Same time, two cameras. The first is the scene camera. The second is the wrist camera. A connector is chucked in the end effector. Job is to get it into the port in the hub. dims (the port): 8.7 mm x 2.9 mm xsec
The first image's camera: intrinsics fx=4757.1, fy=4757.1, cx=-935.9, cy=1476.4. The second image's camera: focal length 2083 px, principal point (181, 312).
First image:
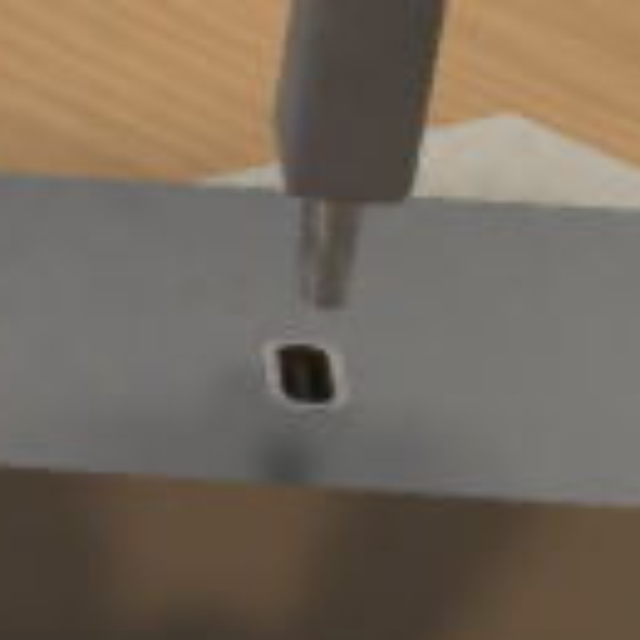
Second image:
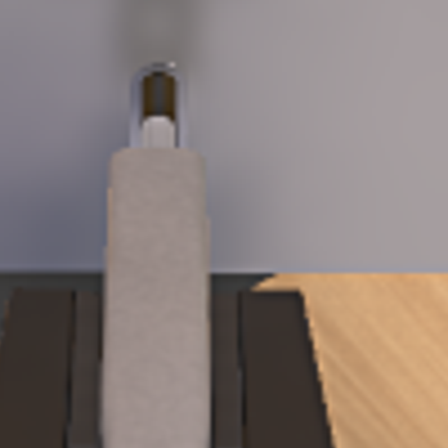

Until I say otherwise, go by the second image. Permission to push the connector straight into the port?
Yes. It's lined up and straight, so push it straight in.
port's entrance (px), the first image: (305, 374)
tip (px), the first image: (320, 283)
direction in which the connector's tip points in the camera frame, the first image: [-0.01, 0.81, 0.59]
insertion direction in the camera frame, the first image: [-0.01, 0.81, 0.58]
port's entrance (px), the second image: (158, 117)
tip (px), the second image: (157, 158)
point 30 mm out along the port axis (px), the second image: (157, 367)
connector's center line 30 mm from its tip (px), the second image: (155, 424)
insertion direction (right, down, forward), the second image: [0.00, -0.64, 0.77]
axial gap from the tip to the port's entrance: 0.005 m
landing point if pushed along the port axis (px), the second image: (158, 118)
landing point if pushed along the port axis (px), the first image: (304, 375)
